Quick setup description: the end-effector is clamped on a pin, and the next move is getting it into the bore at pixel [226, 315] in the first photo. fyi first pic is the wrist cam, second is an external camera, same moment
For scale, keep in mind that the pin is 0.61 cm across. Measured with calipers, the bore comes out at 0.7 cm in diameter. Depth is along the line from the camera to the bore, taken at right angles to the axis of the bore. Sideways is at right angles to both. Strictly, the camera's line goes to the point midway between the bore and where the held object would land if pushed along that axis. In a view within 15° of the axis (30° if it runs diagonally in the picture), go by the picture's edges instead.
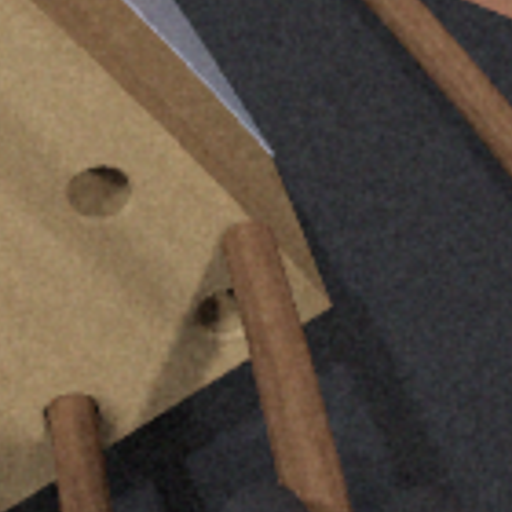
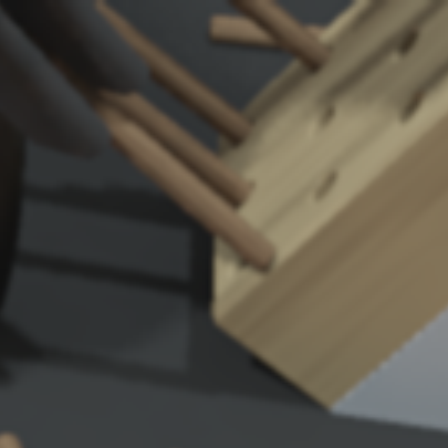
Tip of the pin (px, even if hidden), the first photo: (247,240)
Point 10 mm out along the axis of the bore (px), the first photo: (244,373)
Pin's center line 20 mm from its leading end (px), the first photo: (281,360)
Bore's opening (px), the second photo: (241,261)
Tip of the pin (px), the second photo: (266,258)
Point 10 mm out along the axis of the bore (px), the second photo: (205,233)
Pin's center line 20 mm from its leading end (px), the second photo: (195,197)
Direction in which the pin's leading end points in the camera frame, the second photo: [0.73, 0.53, 0.43]
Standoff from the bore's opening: 1 mm
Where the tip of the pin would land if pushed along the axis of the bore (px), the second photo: (268,260)
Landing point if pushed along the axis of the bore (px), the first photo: (246,236)

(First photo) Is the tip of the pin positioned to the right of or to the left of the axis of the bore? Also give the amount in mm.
5 mm right

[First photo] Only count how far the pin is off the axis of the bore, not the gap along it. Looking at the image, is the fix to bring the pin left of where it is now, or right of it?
The fix is to bring it left.

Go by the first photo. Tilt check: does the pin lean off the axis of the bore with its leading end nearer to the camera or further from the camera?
Further

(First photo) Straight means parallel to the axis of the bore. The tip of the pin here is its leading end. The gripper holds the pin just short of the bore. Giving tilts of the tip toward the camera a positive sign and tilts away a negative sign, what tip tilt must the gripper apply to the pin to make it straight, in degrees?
+2°

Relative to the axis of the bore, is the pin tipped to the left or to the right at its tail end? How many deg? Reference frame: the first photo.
2° left

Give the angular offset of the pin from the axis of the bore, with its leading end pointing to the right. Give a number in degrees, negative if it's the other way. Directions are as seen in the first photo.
2

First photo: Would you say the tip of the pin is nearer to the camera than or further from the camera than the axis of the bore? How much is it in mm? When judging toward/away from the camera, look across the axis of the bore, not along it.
11 mm nearer

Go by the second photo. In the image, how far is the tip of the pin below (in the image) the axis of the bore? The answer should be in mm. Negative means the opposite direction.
-4

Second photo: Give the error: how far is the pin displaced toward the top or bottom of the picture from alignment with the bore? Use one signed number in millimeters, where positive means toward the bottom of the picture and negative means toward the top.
-4 mm
